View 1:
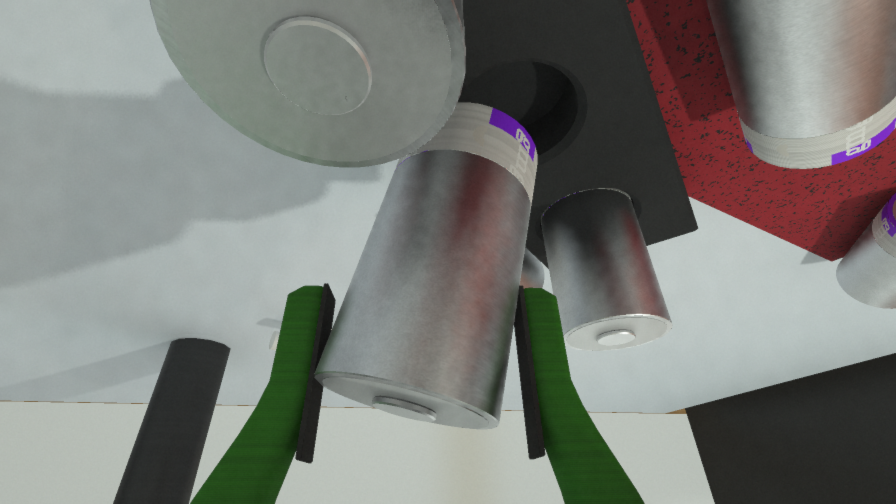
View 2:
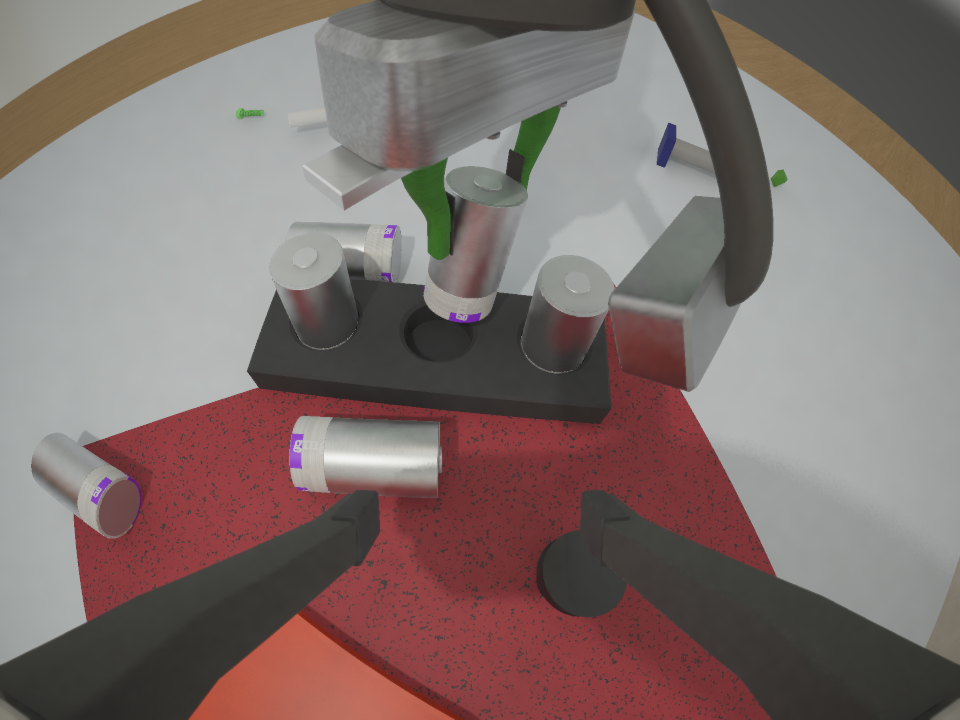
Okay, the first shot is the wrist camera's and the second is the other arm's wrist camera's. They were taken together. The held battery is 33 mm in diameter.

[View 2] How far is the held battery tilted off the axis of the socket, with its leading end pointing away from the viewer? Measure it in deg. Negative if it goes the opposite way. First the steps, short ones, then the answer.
Leading end at (458, 298)
50 mm back along its center line: (481, 208)
If it were straight, that would be at (462, 220)
The difference has a component of 15.5 px away from the viewer
At about 1.68 px/mm, that's 15.5 / 1.68 = 9.2 mm
Its back end leans asin(9.2 / 50) = 11° that way, so its leading end points toward the viewer
Answer: -11
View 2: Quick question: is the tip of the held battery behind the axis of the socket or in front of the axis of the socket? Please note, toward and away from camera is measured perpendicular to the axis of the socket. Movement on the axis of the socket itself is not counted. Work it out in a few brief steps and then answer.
View 2: leading end at (458, 298), socket at (438, 328)
View 1: leading end at (471, 156), socket at (515, 123)
Let g be the gap along the axis, d the offset away from view 2's camera, and s the offset to the right in view 2
s ≈ 9.0 mm
In view 2 it looks 14.4 mm out along the axis: 0.55 g + 0.83 d - 0.03 s = 14.4
In view 1 it looks -11.9 mm across the axis (right is positive): -0.9 d - 0.44 s = -11.9
Solving: g = 13.4 mm, d = 8.8 mm
Answer: Behind
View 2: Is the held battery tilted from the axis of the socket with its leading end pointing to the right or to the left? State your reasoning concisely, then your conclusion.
Leading end at (458, 298)
50 mm back along its center line: (481, 208)
If it were straight, that would be at (462, 220)
The difference has a component of 19.1 px to the right
At about 2.54 px/mm, that's 19.1 / 2.54 = 7.5 mm
Its back end leans asin(7.5 / 50) = 9° that way, so its leading end points to the left
Answer: Left
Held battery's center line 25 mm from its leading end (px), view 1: (449, 237)
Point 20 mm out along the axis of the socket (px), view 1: (523, 178)
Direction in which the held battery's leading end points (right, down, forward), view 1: [0.22, -0.84, 0.50]
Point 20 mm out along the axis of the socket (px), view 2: (438, 304)
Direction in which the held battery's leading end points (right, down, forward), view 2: [-0.22, 0.64, 0.74]
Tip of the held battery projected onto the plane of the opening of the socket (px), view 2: (457, 314)
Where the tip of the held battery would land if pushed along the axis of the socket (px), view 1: (469, 121)
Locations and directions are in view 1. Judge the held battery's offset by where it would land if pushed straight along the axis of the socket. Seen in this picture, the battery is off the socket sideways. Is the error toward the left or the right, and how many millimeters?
Toward the left, 12.2 mm
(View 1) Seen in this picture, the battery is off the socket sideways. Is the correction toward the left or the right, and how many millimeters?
Toward the right, 12.2 mm
